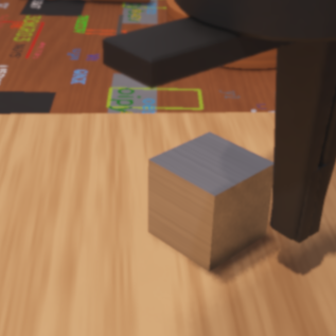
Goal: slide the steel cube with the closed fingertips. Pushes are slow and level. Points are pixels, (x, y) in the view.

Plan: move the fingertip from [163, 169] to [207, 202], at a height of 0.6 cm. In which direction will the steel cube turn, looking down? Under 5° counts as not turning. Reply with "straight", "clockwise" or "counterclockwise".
clockwise

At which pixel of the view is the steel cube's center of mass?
[209, 198]
